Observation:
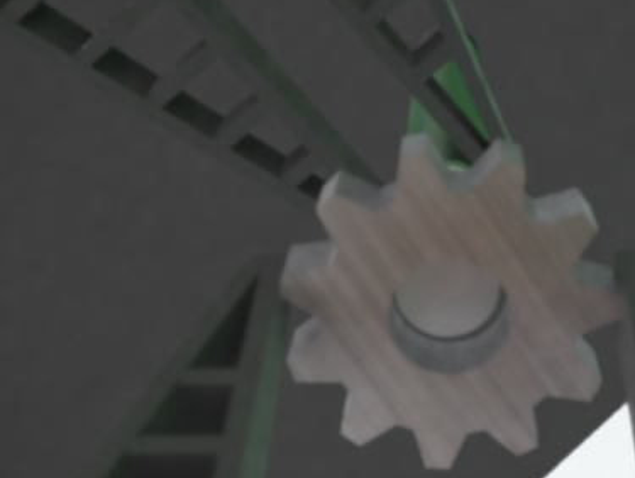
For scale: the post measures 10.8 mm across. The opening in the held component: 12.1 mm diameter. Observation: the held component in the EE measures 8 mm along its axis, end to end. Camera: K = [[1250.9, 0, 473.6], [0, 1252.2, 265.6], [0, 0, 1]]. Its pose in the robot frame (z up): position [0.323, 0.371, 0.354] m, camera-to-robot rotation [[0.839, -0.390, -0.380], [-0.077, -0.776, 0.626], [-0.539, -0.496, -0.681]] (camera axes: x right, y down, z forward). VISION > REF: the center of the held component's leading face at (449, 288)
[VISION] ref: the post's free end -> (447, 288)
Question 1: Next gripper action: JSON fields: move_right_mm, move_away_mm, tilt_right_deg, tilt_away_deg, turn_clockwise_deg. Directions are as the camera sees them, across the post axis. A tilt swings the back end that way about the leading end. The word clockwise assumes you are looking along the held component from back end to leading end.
{"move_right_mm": -0.3, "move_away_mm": 0.1, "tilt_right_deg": 0, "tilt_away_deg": 0, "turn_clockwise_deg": 0}
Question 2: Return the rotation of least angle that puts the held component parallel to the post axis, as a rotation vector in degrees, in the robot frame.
[0, 0, 0]
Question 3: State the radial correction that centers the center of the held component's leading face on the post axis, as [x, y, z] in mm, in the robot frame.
[-0.3, 0.0, 0.1]
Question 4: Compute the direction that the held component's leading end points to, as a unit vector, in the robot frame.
[-0.23, 0.86, -0.45]
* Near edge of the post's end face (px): (447, 239)
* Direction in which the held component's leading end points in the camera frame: [-0.02, -0.35, 0.94]
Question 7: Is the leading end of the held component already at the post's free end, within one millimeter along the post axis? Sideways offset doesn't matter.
Yes
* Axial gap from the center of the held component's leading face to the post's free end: 0 mm
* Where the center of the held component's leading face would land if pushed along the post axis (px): (449, 288)
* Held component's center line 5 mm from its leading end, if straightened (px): (449, 307)
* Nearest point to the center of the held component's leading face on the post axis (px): (447, 289)
